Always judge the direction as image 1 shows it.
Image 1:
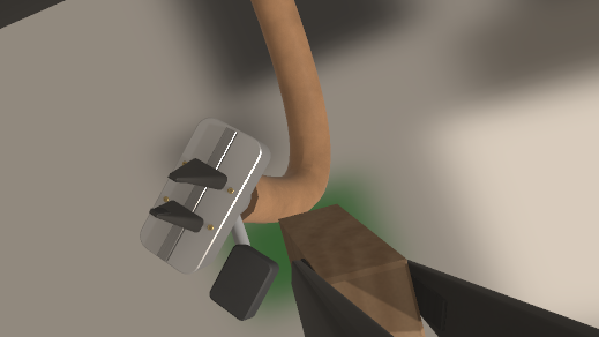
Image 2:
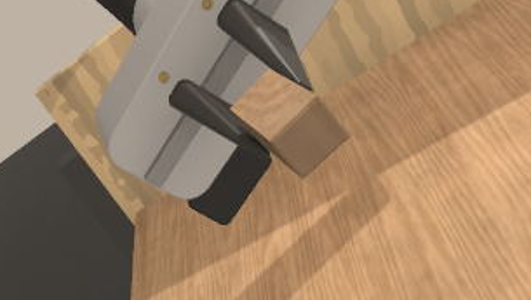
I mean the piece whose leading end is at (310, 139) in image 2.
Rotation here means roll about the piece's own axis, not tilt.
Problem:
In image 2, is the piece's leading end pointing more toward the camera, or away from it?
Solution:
Toward

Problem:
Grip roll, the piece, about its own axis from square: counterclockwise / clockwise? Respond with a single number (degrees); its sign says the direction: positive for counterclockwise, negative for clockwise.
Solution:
+15.1

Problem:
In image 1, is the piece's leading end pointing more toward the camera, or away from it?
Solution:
Away
